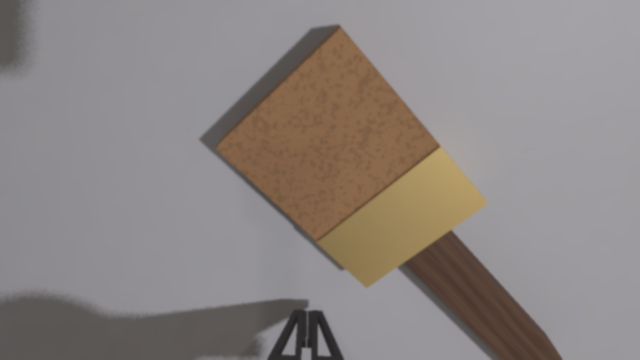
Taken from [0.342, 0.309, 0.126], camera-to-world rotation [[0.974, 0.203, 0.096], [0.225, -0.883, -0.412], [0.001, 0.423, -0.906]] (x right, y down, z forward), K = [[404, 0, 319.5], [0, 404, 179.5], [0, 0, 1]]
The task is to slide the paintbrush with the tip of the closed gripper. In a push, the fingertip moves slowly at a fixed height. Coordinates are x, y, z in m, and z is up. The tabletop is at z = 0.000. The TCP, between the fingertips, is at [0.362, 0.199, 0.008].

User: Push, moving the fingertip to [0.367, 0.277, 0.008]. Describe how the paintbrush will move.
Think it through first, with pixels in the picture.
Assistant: The push goes from [307, 314] to [376, 125].
In the picture, it goes mostly up.
The center of mass is at [405, 222].
The push's line passes left of the center of mass.
Pushing up, left of the center of mass, turns it clockwise.
Answer: It slides, and turns clockwise by about 30° (seen from above).
